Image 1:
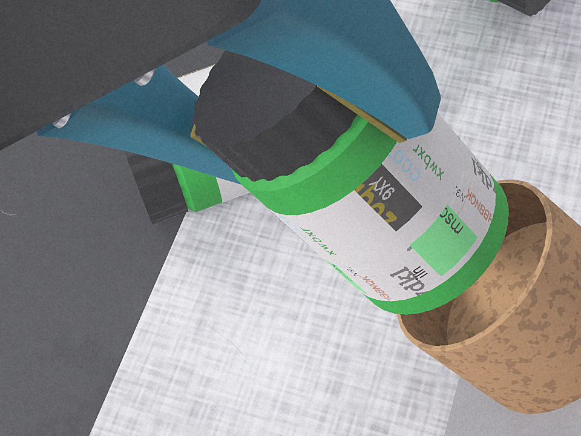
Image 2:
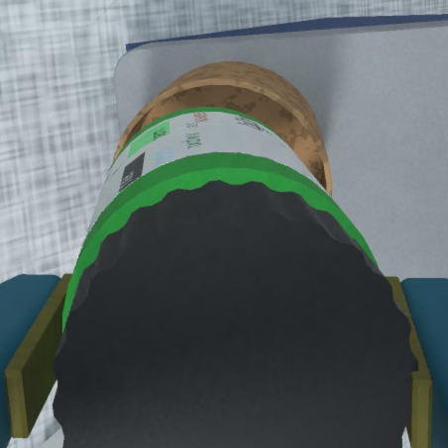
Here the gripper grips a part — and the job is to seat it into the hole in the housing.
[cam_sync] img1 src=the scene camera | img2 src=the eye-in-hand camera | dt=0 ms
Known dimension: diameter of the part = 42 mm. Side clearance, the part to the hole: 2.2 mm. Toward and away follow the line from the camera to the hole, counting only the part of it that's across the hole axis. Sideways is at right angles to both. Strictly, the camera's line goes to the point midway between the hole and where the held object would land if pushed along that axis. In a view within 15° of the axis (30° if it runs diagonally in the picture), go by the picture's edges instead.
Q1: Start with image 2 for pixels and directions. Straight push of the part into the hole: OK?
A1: Not yet. Tilt the part's tail end 8.6° left and 4.2° farther from the camera, pivoting on its leading end. Move the part 2 mm right. Then slide it straight in.
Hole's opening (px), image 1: [468, 261]
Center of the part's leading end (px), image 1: [435, 243]
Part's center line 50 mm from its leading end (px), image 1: [313, 119]
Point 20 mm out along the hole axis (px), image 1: [414, 219]
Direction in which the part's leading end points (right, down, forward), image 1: [0.61, 0.55, 0.57]
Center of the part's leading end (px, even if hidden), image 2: [205, 206]
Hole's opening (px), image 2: [219, 189]
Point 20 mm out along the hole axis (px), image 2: [209, 220]
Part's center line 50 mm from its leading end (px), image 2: [225, 317]
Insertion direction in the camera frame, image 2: [0.10, -0.12, 0.99]
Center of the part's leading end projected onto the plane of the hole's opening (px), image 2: [210, 191]
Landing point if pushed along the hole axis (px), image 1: [462, 264]

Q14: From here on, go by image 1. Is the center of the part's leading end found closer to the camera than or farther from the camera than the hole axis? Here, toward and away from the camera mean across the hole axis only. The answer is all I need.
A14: Farther

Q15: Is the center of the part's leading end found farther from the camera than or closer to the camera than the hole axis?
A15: Farther

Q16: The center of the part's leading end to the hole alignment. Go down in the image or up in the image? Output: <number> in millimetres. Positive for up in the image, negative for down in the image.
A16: 1

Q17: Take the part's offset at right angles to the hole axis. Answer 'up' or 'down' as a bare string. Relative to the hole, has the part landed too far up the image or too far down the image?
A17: down
